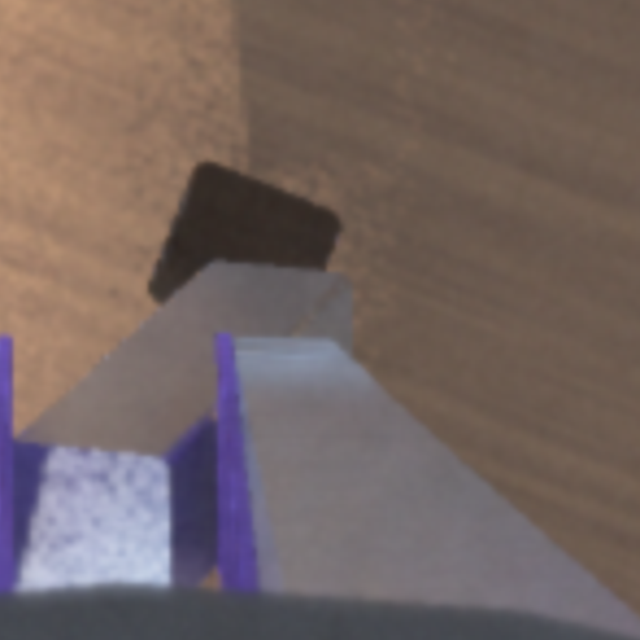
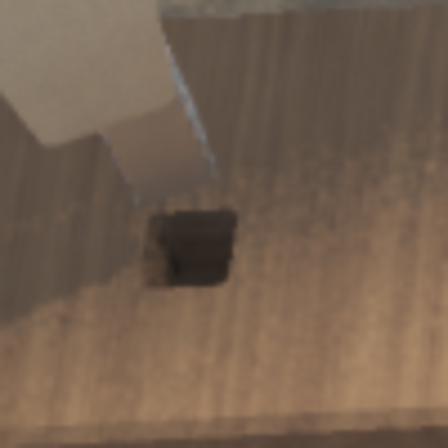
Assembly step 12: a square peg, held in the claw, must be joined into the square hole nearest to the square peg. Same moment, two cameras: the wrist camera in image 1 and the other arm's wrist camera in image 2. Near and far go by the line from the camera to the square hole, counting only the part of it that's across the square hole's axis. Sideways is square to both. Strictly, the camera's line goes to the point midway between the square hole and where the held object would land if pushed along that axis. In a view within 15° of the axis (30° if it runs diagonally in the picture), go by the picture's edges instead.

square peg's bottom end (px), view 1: [279, 341]
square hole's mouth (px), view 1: [244, 257]
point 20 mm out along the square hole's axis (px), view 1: [190, 377]
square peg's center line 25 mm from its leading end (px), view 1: [105, 514]
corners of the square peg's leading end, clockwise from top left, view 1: [205, 260], [352, 273], [353, 422], [207, 407]
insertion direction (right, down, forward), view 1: [0.17, -0.18, 0.97]
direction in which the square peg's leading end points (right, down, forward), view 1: [0.36, -0.19, 0.91]
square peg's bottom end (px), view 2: [166, 158]
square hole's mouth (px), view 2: [188, 248]
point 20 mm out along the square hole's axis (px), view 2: [131, 125]
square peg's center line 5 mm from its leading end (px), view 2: [155, 135]
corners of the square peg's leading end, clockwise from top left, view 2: [113, 137], [196, 108], [220, 180], [137, 209]
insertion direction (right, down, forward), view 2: [0.05, 0.61, 0.79]
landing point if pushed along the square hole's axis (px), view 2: [194, 218]
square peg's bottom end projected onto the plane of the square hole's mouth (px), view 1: [301, 283]
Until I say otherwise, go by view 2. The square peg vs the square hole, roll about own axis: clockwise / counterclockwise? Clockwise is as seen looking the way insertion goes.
counterclockwise
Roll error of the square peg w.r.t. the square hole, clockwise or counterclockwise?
counterclockwise
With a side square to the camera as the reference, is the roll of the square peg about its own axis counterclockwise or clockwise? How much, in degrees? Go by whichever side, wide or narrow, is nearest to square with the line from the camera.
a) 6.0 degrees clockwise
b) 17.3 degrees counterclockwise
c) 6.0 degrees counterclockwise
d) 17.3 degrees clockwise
a
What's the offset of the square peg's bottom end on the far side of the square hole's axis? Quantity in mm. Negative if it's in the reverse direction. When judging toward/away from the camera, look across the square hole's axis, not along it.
2.9
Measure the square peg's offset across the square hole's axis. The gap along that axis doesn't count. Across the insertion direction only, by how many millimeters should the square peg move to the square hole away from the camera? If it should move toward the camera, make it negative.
-2.9 mm
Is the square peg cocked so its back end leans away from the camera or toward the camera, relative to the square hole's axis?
toward
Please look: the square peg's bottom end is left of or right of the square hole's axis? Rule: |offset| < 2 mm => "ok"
ok
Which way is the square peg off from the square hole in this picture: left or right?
right
